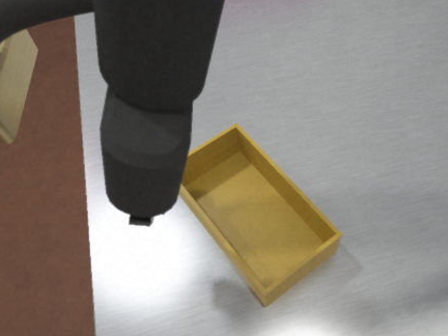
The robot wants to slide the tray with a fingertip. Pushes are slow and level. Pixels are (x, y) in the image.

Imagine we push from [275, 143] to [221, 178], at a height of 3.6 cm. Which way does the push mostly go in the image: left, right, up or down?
left

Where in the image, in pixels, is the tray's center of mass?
[251, 213]

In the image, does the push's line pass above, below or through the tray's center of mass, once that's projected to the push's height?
Above it

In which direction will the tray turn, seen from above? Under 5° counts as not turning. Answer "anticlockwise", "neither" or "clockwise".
anticlockwise
